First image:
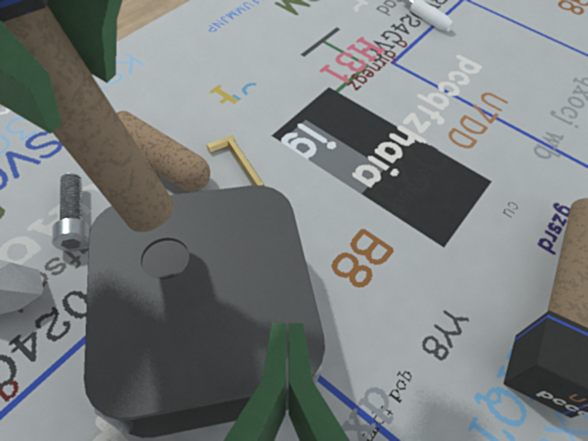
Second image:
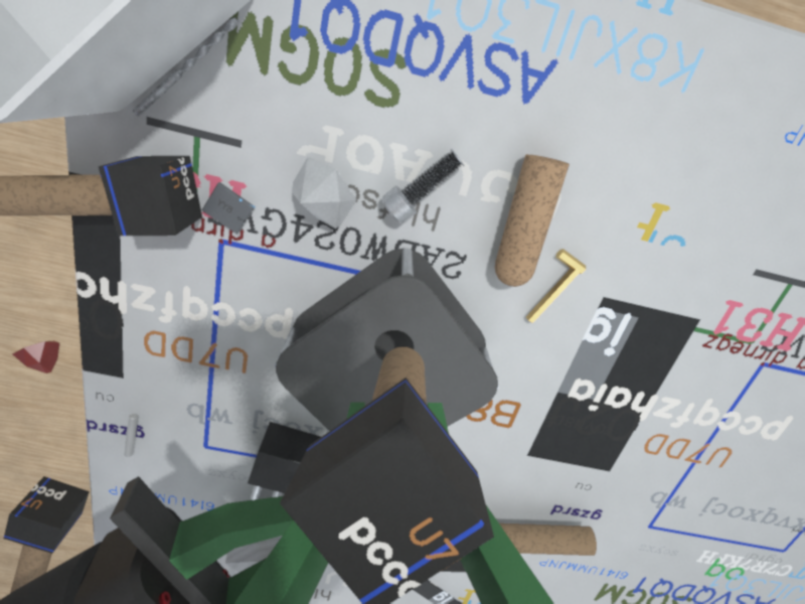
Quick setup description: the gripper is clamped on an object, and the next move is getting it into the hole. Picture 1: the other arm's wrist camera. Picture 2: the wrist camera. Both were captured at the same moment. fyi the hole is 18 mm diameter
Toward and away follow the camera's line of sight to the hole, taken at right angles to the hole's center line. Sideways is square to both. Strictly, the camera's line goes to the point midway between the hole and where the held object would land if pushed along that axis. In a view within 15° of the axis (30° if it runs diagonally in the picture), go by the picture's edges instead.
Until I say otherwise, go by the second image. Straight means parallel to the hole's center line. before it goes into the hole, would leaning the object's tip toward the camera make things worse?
no
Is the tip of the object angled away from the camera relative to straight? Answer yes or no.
yes
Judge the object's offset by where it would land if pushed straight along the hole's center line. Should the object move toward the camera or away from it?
away
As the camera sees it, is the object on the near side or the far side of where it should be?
the near side
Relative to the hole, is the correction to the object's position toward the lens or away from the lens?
Away from the lens
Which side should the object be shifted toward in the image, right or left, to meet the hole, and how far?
Left, 4 mm
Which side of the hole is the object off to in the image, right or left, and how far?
Right, 4 mm
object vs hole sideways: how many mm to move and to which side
4 mm, left
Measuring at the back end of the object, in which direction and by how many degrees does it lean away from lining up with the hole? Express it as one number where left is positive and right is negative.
+2°
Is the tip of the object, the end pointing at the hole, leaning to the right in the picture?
Yes
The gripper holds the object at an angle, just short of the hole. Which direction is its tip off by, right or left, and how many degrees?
Right, 2 degrees
